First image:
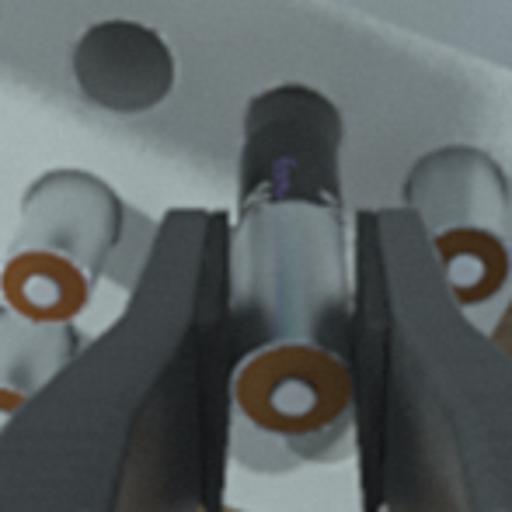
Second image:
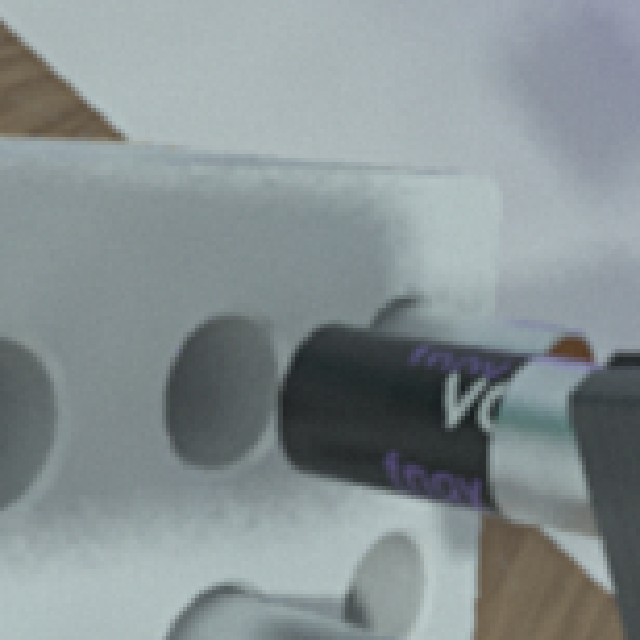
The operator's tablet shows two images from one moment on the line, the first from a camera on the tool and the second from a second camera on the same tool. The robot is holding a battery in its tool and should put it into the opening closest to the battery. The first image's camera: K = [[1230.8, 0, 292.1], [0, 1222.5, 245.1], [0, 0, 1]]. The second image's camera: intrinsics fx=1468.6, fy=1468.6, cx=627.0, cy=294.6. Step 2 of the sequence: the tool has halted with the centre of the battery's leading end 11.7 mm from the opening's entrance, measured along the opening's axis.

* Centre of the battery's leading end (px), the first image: (288, 160)
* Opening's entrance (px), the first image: (292, 132)
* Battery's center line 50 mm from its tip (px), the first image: (293, 391)
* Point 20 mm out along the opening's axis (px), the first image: (284, 197)
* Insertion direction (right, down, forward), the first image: [0.05, -0.53, 0.85]
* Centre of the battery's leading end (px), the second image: (322, 398)
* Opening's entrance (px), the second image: (230, 393)
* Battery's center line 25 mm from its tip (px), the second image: (562, 444)
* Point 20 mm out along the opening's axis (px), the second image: (395, 426)
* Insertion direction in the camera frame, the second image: [-0.87, -0.11, 0.48]
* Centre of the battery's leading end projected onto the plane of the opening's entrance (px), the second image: (228, 380)
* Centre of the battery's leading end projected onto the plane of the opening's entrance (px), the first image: (293, 124)
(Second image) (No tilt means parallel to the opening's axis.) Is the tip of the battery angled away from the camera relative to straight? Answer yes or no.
no
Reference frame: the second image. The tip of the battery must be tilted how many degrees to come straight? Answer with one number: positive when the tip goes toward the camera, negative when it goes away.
-4°
